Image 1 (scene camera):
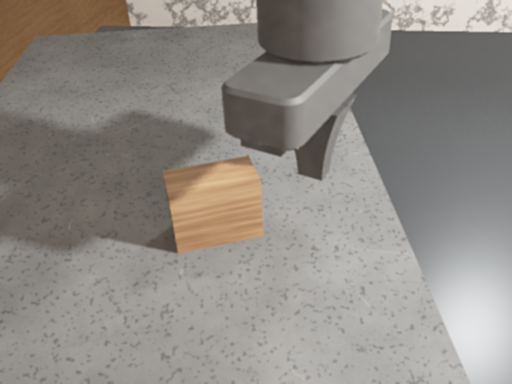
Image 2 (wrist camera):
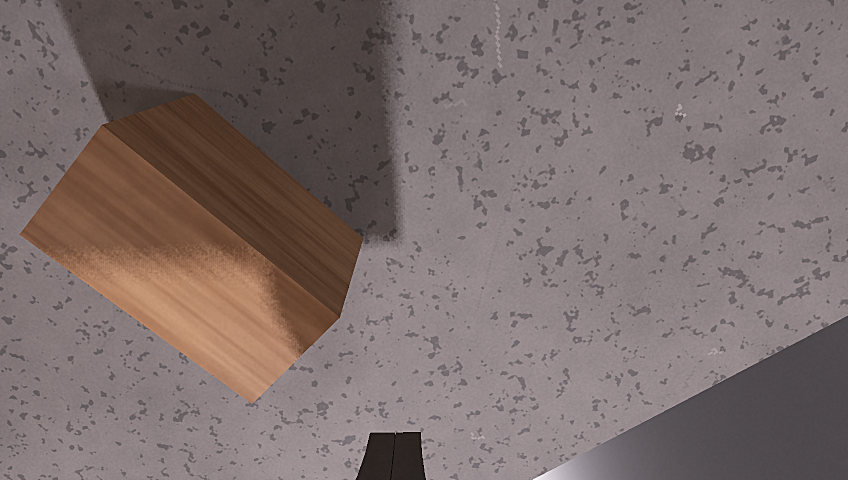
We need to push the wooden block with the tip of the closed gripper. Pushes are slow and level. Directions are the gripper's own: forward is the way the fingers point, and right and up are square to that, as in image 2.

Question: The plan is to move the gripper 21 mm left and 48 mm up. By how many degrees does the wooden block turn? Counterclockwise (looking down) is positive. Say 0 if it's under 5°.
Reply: 23

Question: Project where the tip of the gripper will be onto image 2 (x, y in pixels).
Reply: [284, 273]

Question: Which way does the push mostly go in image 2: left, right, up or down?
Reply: up

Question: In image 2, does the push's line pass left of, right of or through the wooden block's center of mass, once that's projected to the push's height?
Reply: Right of it

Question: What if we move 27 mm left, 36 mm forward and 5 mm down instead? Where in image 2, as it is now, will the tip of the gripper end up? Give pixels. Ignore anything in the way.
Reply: [313, 387]

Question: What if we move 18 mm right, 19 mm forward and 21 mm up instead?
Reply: [468, 338]
